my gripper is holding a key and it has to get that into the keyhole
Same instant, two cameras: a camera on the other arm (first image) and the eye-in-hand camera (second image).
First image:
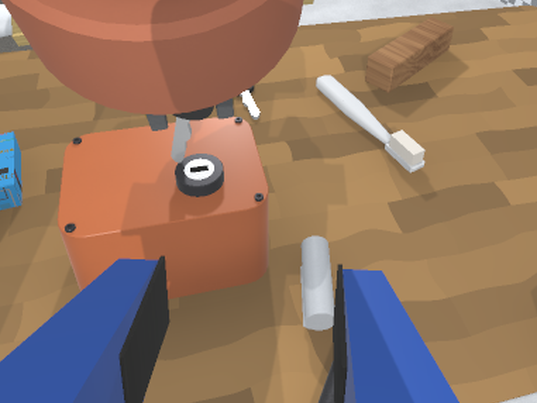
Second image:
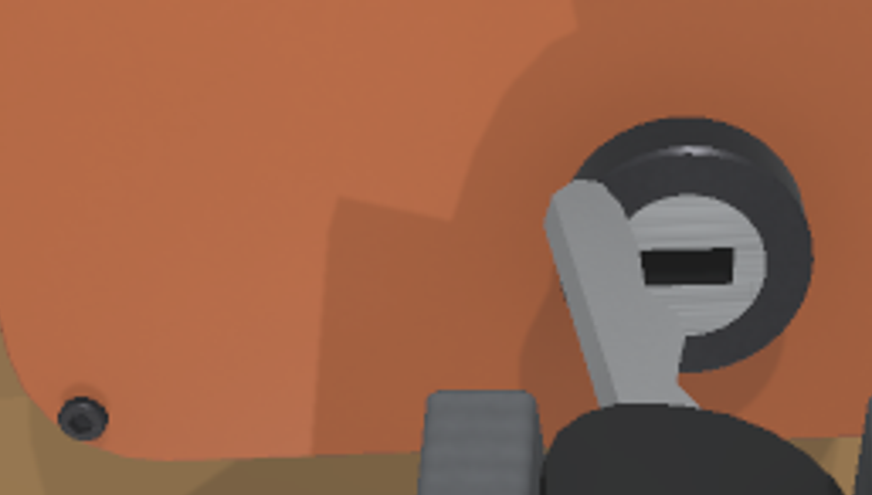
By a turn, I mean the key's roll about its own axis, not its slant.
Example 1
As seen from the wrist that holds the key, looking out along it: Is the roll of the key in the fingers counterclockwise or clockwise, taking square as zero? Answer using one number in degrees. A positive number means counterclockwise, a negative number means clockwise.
-19
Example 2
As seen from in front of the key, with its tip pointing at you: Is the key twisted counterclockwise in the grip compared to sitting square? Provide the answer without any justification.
yes
